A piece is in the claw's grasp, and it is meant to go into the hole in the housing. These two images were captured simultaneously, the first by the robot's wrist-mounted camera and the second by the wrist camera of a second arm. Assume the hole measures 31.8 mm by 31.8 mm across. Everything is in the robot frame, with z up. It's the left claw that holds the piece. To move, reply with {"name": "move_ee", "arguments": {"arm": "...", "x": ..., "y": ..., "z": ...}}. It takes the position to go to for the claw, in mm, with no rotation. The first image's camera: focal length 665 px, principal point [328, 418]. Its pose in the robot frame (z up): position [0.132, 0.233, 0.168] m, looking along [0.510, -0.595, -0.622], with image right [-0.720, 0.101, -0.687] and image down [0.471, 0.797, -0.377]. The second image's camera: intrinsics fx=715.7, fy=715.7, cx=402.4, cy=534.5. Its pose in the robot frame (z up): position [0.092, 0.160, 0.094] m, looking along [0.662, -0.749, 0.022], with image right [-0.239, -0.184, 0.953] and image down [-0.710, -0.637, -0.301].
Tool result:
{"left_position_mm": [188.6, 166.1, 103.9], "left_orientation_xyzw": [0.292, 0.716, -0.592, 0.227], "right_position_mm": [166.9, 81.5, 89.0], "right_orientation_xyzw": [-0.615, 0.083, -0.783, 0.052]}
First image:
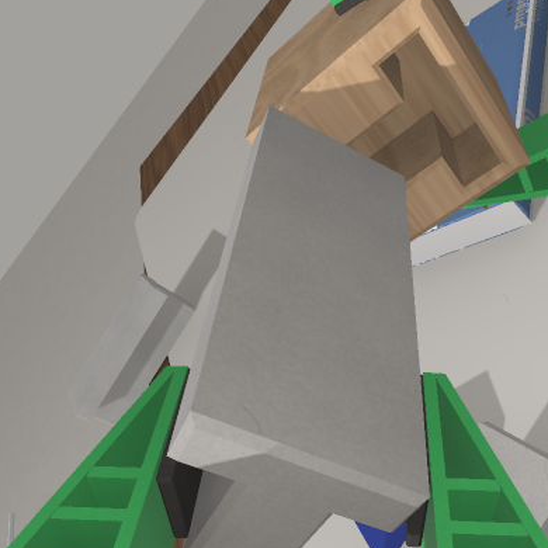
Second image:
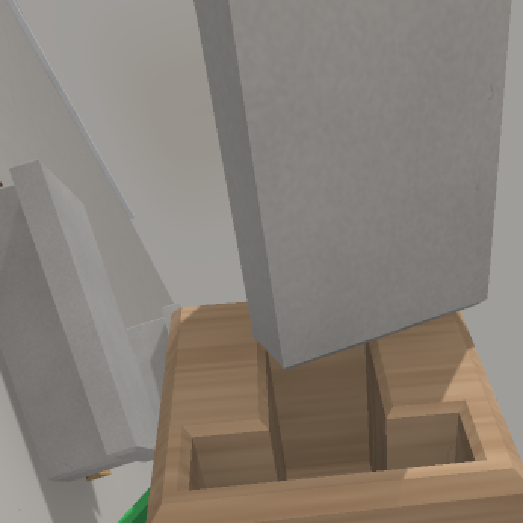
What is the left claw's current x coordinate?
188.6 mm
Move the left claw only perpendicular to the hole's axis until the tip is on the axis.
{"name": "move_ee", "arguments": {"arm": "left", "x": 166.9, "y": 167.1, "z": 98.6}}
